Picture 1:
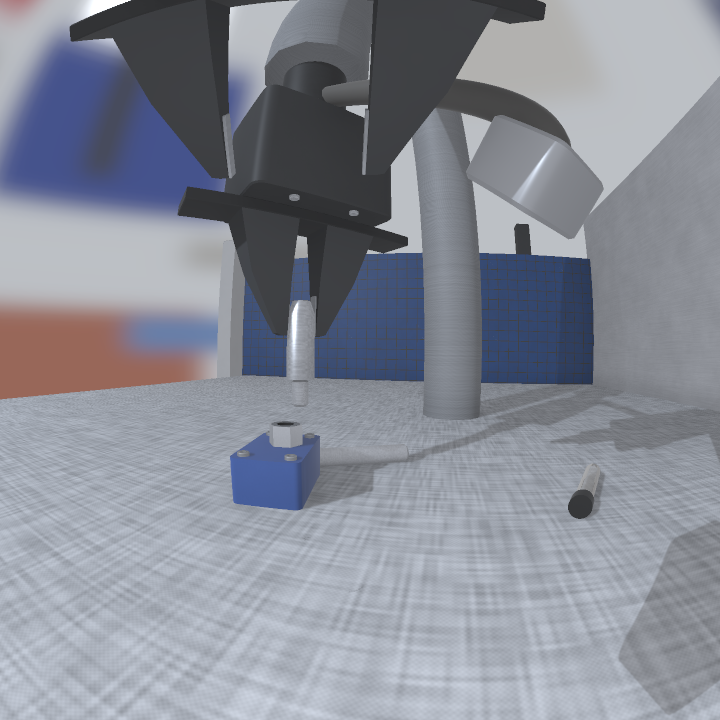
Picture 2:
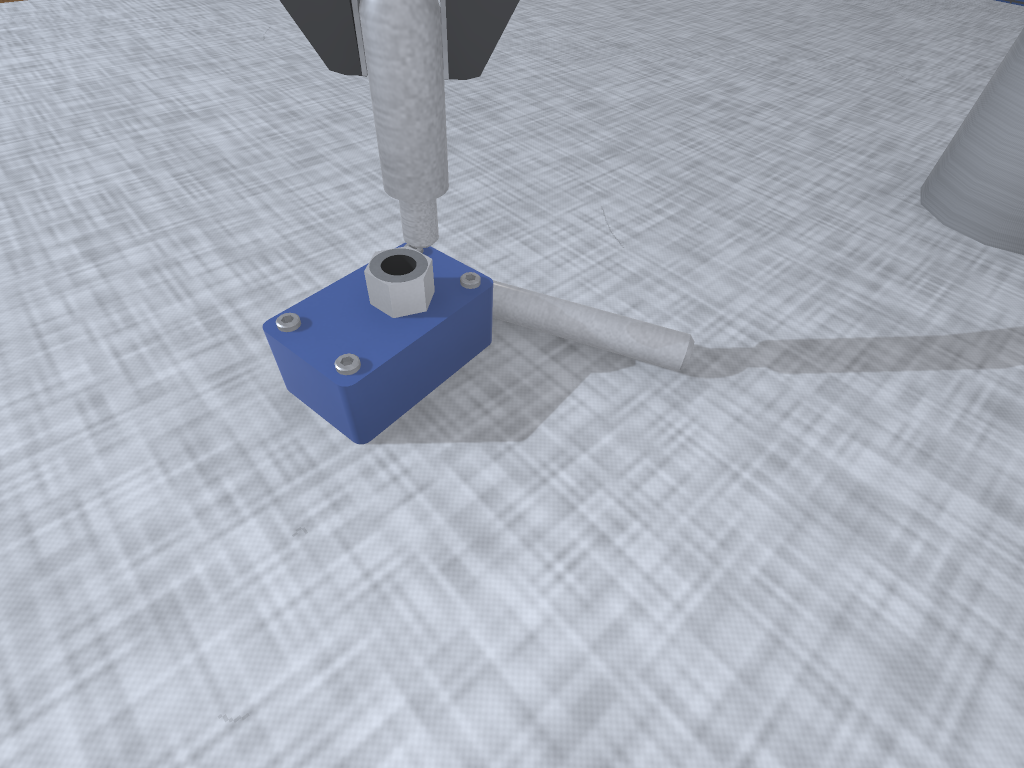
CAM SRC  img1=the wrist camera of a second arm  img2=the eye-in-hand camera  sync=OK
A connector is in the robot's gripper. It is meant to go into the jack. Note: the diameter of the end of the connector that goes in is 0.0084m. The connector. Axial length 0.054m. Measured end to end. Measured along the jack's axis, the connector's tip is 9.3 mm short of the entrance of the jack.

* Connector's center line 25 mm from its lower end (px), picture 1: [300, 357]
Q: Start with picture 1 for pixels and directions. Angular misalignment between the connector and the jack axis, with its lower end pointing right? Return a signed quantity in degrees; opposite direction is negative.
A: 0.2
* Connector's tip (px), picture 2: [421, 241]
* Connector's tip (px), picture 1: [300, 406]
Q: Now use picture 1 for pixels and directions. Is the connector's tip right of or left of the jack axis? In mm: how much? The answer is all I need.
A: 8 mm right
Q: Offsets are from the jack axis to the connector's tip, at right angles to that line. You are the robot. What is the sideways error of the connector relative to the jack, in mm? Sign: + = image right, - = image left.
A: +8 mm
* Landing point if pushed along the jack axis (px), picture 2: [424, 273]
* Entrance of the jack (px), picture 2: [398, 264]
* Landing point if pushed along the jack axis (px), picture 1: [300, 424]
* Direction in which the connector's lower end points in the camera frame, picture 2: [-0.05, 0.68, 0.73]
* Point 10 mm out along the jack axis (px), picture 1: [285, 404]
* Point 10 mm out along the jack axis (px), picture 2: [394, 230]
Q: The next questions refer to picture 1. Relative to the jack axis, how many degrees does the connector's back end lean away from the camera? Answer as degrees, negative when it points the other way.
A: 0.3
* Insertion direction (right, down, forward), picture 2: [-0.05, 0.67, 0.74]
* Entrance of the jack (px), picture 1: [285, 423]
